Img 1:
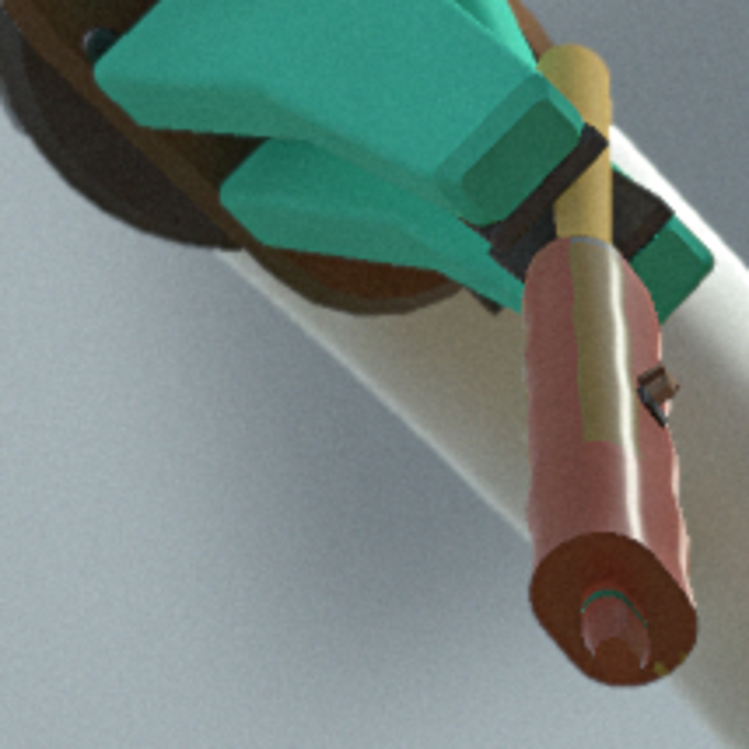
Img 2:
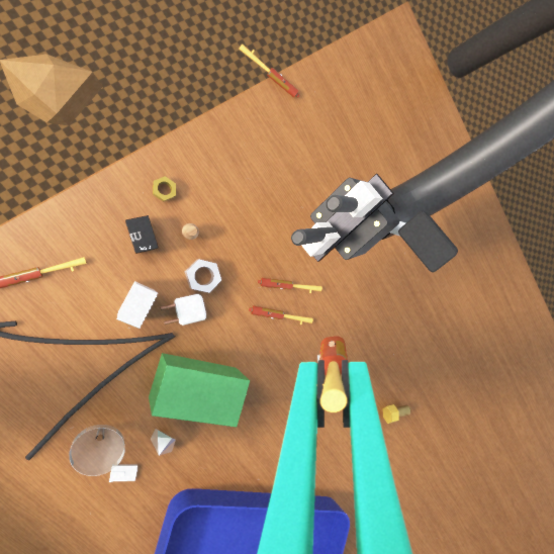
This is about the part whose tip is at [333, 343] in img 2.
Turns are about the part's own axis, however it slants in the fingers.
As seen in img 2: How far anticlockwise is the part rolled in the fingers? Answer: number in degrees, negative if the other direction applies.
+6
